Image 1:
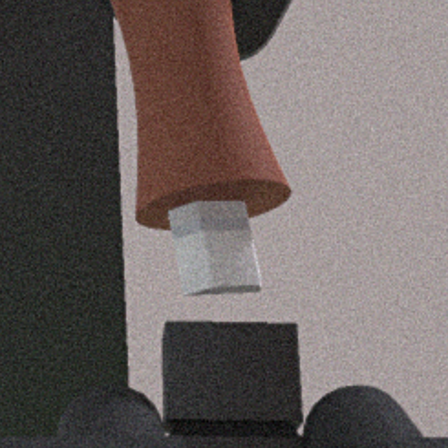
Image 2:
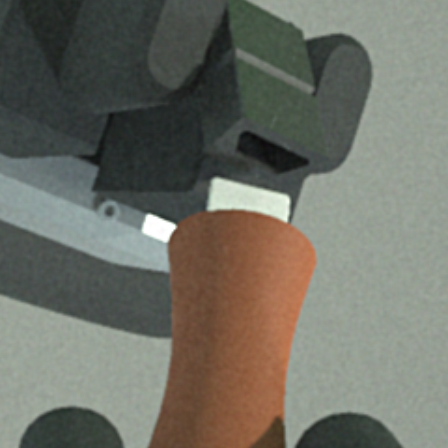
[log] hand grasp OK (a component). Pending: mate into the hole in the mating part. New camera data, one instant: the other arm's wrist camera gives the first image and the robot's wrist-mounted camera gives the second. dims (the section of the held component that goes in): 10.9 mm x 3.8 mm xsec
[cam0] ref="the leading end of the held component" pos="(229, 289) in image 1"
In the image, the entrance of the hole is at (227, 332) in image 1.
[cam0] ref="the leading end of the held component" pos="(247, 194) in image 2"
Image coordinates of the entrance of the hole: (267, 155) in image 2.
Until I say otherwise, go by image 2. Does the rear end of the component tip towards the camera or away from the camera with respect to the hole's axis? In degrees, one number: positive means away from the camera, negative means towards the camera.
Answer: -3
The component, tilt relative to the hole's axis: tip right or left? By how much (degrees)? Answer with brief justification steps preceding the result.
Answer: Tip at (247, 194)
30 mm back along its center line: (226, 379)
If it were straight, that would be at (273, 385)
The difference has a component of 45.8 px left
At about 8.38 px/mm, that's 45.8 / 8.38 = 5.5 mm
Its rear end leans asin(5.5 / 30) = 11° that way, so its tip points right
Answer: Right, 11°
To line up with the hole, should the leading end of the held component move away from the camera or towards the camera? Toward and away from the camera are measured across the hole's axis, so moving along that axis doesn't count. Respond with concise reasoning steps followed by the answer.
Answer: Image 2: tip at (247, 194), hole at (267, 155)
Image 1: tip at (229, 289), hole at (227, 332)
Let g be the gap along the axis, d the offset away from image 2's camera, and s the offset to the right in image 2
s ≈ -3.5 mm
In image 2 it looks 4.9 mm out along the axis: 0.76 g + 0.65 d + 0.01 s = 4.9
In image 1 it looks 0.4 mm across the axis (right is positive): 0.8 d + 0.6 s = 0.4
Solving: g = 3.8 mm, d = 3.1 mm
Answer: Towards
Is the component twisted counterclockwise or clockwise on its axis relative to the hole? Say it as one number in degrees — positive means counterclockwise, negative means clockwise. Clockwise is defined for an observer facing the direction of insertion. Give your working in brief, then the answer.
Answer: Across its tip, its midline runs from (211, 185) to (283, 203)
Matched to the hole, that would run from (218, 177) to (275, 212)
So it's rolled about 24° counterclockwise
Answer: +24
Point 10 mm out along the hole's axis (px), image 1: (224, 255)
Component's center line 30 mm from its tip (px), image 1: (184, 64)
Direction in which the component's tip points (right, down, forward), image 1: [0.14, 0.94, -0.32]
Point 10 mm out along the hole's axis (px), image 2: (276, 212)
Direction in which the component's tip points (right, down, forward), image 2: [0.21, -0.76, 0.62]
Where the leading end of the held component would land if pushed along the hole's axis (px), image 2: (244, 173)
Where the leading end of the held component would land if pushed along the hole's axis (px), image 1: (231, 320)
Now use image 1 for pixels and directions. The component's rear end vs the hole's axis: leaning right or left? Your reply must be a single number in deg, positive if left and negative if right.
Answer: +9
